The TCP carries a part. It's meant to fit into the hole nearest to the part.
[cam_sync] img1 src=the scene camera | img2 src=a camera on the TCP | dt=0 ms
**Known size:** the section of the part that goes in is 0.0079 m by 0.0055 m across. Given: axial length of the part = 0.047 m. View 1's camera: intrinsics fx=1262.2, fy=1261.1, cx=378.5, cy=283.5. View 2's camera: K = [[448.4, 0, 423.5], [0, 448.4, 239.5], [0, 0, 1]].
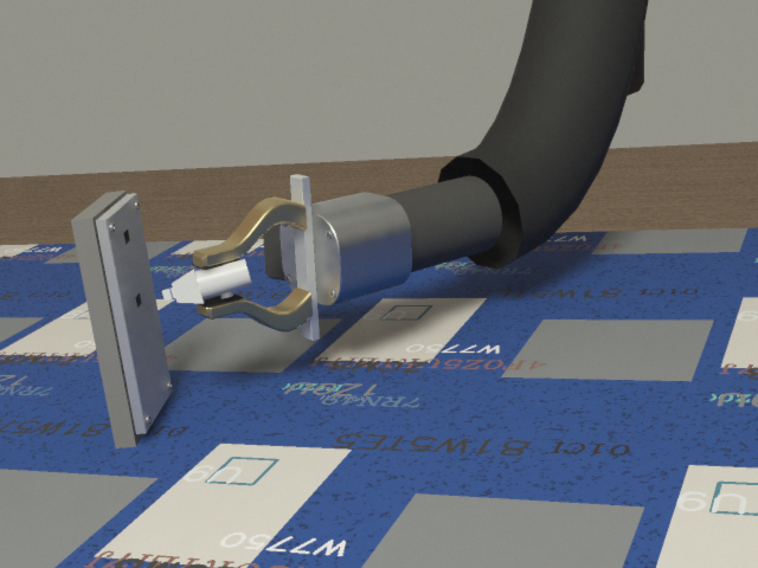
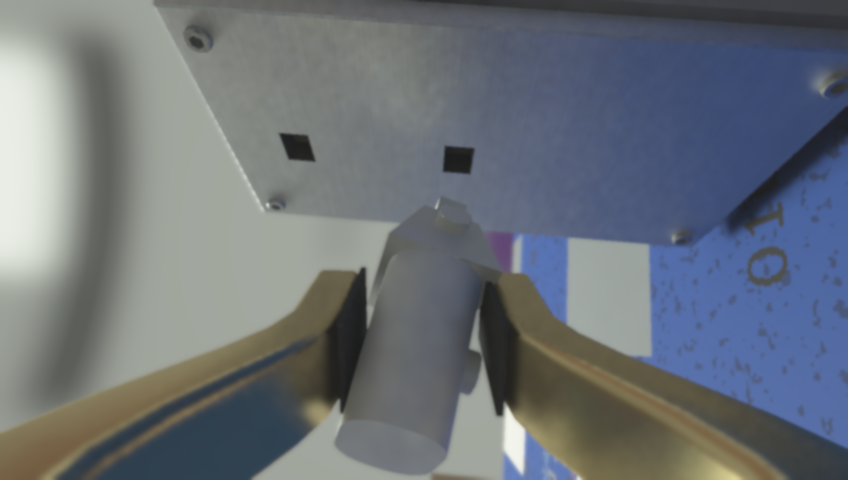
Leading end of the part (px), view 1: (163, 295)
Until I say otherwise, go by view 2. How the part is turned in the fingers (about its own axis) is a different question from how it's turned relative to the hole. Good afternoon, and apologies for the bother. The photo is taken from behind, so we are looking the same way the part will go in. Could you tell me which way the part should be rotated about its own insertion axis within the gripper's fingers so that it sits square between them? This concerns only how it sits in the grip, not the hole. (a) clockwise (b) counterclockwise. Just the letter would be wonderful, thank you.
b
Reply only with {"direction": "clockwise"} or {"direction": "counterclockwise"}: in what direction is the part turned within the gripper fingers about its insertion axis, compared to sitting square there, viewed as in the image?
{"direction": "clockwise"}
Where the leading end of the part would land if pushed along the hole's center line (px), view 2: (452, 159)
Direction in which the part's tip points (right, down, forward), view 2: [0.21, -0.71, 0.67]
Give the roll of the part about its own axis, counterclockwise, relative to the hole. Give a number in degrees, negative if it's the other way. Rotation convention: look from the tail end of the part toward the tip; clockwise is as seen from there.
-13
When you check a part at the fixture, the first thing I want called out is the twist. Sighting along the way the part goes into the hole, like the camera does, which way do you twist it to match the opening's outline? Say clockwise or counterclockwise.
counterclockwise
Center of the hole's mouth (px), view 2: (458, 160)
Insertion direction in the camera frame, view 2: [0.09, -0.86, 0.50]
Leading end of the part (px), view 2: (447, 213)
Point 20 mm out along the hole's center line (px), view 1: (175, 297)
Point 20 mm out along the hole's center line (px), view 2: (452, 239)
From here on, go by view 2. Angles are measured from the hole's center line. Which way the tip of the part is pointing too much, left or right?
It points too much to the right.
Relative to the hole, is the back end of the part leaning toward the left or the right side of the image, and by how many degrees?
Toward the left side, 7 degrees
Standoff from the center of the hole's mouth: 14.0 mm
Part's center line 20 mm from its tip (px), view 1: (200, 285)
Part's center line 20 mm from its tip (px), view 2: (428, 291)
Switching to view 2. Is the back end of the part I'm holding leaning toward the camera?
Yes.
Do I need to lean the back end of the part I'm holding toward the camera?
No.
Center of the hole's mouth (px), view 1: (138, 300)
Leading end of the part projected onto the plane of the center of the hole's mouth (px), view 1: (138, 298)
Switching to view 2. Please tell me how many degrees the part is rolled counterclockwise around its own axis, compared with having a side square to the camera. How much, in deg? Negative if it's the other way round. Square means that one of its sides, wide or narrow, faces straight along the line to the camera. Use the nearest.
-7
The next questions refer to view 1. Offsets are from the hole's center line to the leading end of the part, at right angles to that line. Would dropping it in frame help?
Yes
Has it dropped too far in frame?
No
